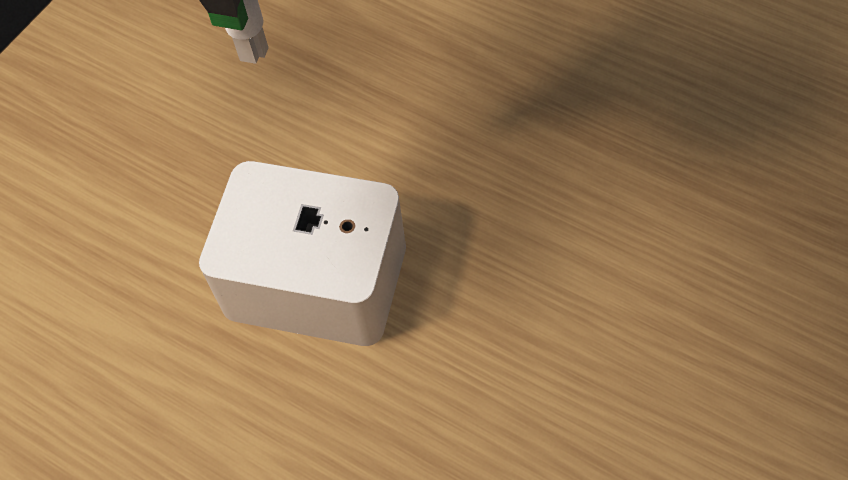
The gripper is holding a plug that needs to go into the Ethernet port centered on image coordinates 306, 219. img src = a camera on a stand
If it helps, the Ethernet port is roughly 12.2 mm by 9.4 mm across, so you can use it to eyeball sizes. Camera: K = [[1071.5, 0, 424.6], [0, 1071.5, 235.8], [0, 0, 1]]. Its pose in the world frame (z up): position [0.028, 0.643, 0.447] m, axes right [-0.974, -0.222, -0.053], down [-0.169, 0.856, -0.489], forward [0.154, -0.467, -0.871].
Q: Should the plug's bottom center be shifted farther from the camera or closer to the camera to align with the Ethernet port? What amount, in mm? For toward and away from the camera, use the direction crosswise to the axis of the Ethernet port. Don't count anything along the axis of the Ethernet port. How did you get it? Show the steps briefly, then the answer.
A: Bottom at [253, 50], Ethernet port at [306, 219]
Gap along the axis ≈ 82.8 mm
Pushed straight in, it lands at [288, 168]
Its miss has a component of 53.8 px farther from the camera
Scale that way ≈ 1.9 px/mm
Offset = 53.8 / 1.9 = 28.3 mm
Answer: 28.3 mm closer
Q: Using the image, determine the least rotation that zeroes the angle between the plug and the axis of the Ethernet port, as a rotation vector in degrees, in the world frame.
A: [0, 0, 0]
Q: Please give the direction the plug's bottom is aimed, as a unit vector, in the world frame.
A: [-0.01, -0.01, -1.00]
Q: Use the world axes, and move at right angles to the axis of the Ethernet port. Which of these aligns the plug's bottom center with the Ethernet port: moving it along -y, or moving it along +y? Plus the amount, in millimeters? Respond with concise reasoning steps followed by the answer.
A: Move right ≈ 1.3 mm, along [-0.86, -0.50, 0.00]
Move farther from the camera ≈ -28.4 mm, along [0.50, -0.86, 0.00]
y: 1.3 × -0.5 + -28.4 × -0.86 = 23.8 mm
Answer: 23.8 mm +y
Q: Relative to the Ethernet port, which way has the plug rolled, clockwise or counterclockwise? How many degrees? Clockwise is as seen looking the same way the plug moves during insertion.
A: 2 degrees clockwise
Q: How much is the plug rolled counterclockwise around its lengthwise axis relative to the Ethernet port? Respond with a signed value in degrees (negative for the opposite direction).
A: -2
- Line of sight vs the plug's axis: 41 degrees
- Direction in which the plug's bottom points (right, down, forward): [0.06, 0.48, 0.87]
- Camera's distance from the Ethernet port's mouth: 47.1 cm
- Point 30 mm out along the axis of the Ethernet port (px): [296, 182]
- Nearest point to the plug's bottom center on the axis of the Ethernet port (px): [273, 106]
